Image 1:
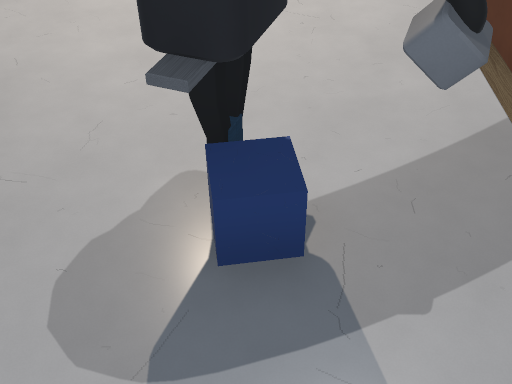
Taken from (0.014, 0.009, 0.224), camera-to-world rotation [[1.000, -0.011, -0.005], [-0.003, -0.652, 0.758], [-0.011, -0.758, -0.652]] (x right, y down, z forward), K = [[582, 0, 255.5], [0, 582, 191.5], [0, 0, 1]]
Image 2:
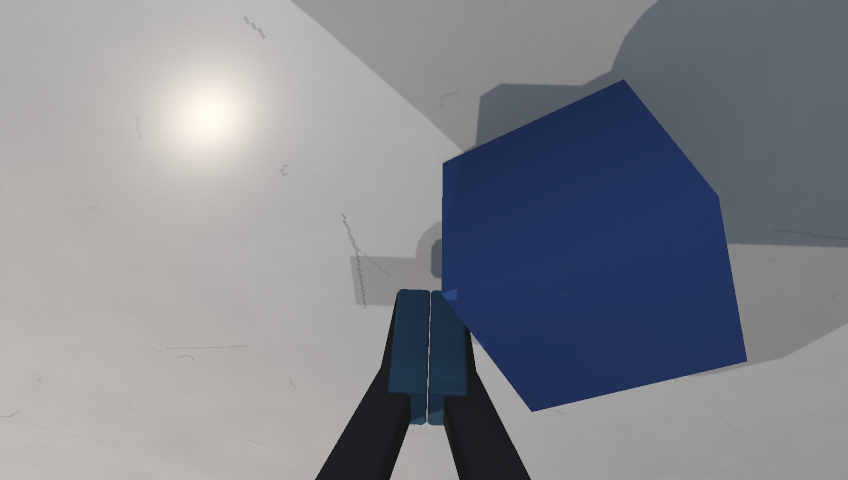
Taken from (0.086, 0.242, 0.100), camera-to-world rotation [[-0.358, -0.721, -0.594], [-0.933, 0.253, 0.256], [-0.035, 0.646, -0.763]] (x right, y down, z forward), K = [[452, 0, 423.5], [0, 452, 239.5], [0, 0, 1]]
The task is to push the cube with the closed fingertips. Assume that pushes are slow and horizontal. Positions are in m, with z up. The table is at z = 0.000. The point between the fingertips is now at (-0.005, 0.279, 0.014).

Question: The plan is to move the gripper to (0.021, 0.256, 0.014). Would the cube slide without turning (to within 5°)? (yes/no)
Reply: no
